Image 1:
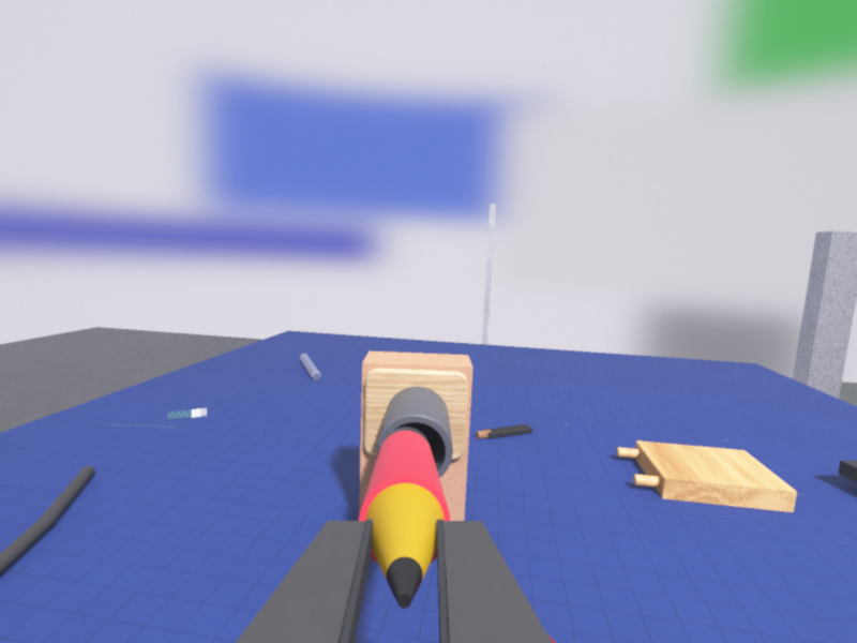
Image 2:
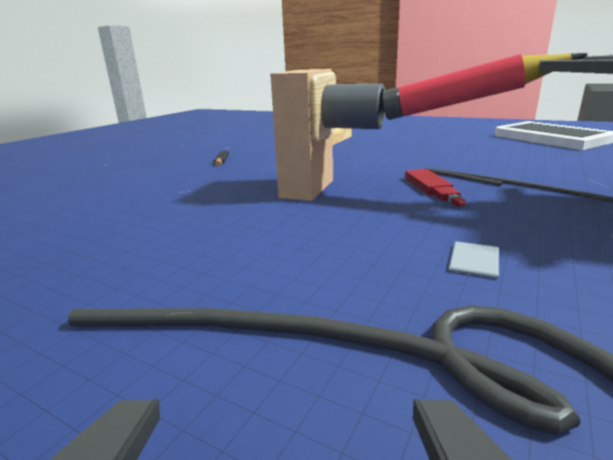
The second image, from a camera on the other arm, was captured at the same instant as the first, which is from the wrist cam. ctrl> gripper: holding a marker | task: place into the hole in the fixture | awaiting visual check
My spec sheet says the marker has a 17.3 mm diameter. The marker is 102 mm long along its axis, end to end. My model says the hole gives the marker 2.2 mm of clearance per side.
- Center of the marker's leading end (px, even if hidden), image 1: (405, 452)
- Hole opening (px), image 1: (414, 451)
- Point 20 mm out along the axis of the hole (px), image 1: (413, 479)
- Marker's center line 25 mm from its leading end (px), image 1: (405, 468)
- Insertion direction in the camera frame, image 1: [0.00, -0.15, 0.99]
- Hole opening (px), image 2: (381, 106)
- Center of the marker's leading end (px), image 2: (385, 106)
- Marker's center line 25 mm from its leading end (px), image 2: (428, 95)
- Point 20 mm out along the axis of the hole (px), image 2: (415, 107)
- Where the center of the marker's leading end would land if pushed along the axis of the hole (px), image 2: (380, 106)
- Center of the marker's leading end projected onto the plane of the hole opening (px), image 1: (405, 449)

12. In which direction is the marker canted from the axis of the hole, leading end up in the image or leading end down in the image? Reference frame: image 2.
Down

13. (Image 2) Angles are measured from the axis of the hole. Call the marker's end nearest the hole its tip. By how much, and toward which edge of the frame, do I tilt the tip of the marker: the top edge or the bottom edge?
14° toward the top edge

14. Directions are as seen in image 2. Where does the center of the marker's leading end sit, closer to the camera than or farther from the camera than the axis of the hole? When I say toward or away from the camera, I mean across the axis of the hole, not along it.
Closer

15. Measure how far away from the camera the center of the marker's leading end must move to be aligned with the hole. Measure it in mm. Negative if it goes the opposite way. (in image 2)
3
